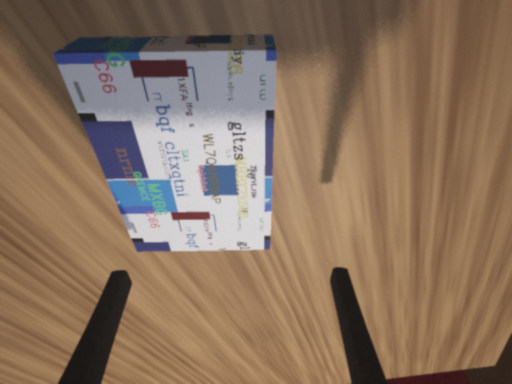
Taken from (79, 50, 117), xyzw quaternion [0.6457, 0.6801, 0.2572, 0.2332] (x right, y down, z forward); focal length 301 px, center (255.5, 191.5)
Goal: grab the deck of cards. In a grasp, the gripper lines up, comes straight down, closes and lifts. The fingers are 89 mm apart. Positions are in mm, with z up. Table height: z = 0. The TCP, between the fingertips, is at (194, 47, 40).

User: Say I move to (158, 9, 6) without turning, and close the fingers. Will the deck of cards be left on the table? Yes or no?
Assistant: Yes
